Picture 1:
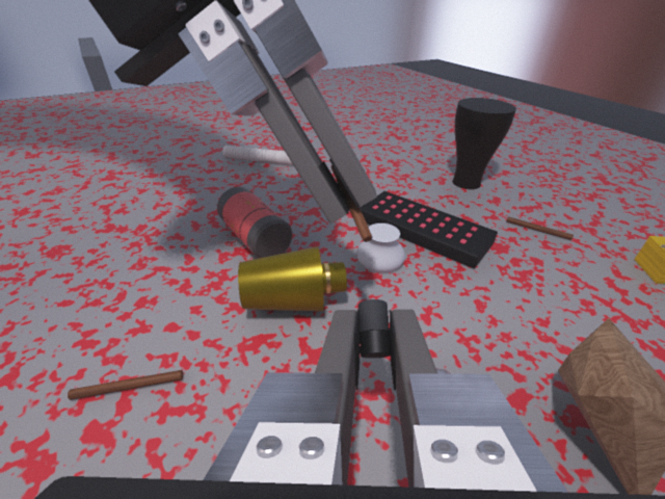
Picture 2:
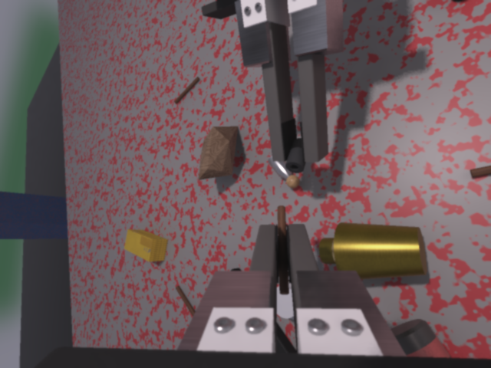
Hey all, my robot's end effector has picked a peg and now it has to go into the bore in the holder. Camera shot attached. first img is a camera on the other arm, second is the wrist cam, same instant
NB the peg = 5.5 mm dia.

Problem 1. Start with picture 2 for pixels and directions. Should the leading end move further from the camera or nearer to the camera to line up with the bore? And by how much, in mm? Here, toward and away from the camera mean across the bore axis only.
0 mm
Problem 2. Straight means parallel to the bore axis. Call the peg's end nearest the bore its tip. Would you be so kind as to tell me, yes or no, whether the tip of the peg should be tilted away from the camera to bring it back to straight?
No
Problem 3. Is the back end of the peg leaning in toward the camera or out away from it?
toward
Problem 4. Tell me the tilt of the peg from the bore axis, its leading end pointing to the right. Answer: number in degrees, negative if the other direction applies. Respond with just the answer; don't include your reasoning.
-18
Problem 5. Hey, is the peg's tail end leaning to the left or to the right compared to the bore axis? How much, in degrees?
18° right
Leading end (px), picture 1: [368, 239]
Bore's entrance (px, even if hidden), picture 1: [372, 303]
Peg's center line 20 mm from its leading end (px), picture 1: [355, 210]
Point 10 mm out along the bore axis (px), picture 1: [371, 283]
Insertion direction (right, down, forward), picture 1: [0.03, 0.91, -0.41]
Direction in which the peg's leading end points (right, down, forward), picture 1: [0.31, 0.80, -0.51]
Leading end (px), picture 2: [281, 207]
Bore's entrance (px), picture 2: [294, 167]
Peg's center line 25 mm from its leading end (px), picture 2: [282, 242]
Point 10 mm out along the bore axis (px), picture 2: [290, 178]
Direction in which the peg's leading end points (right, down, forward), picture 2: [0.02, -0.85, 0.53]
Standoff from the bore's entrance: 34 mm
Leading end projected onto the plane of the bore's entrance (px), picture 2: [294, 167]
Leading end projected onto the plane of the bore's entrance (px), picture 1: [372, 303]
